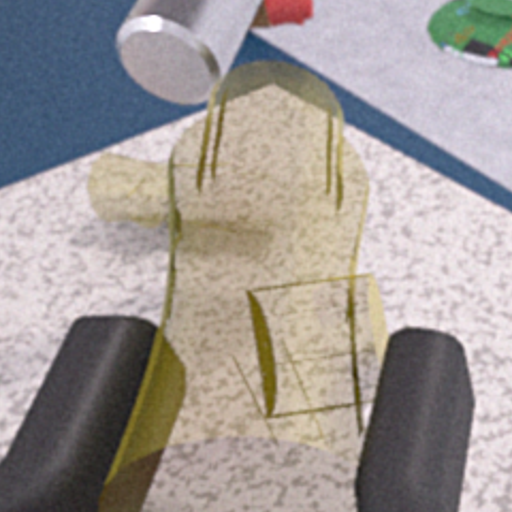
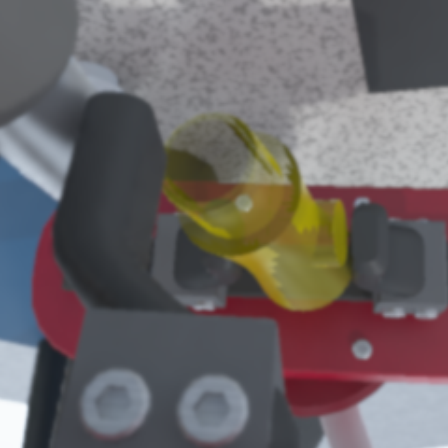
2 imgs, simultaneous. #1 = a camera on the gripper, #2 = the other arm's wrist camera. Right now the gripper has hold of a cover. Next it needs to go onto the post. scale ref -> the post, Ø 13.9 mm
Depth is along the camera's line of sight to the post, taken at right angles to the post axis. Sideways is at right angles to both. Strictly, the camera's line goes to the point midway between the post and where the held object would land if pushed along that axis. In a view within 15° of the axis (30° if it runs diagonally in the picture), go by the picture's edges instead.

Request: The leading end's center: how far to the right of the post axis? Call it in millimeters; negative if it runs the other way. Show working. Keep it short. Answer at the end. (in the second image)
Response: Leading end at [206, 160], post at [114, 189]
Gap along the axis ≈ 2.6 mm
Pushed straight on, it lands at [204, 155]
Its miss has a component of 88.3 px right
Scale that way ≈ 6.05 px/mm
Offset = 88.3 / 6.05 = 14.6 mm
Answer: +14.6
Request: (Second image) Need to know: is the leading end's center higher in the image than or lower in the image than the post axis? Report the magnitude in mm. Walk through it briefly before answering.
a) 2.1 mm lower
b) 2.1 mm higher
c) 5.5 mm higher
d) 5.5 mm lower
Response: Leading end at [206, 160], post at [114, 189]
Gap along the axis ≈ 2.6 mm
Pushed straight on, it lands at [204, 155]
Its miss has a component of 32.3 px toward the top of the picture
Scale that way ≈ 5.87 px/mm
Offset = 32.3 / 5.87 = 5.5 mm
Answer: c
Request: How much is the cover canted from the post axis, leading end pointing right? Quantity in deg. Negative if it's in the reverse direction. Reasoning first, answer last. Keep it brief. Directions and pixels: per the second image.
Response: Leading end at [206, 160]
50 mm back along its center line: [289, 242]
If it were straight, that would be at [238, 227]
The difference has a component of 51.6 px right
At about 4.41 px/mm, that's 51.6 / 4.41 = 11.7 mm
Its rear end leans asin(11.7 / 50) = 14° that way, so its leading end points left
Answer: -14
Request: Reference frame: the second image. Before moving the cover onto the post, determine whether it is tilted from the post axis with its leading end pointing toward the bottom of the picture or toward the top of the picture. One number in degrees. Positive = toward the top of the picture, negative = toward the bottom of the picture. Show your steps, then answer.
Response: Leading end at [206, 160]
50 mm back along its center line: [289, 242]
If it were straight, that would be at [238, 227]
The difference has a component of 17.3 px toward the bottom of the picture
At about 4.36 px/mm, that's 17.3 / 4.36 = 4.0 mm
Its rear end leans asin(4.0 / 50) = 5° that way, so its leading end points toward the top of the picture
Answer: +5
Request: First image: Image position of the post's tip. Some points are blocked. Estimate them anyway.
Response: [166, 67]
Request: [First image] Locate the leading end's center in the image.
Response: [276, 117]
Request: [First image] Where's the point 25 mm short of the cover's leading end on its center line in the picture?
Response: [267, 237]
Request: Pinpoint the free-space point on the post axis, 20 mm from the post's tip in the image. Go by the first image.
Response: [112, 167]
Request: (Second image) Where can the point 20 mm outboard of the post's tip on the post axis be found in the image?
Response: [141, 218]
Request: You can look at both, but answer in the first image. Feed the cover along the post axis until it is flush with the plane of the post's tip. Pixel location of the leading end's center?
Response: [281, 106]
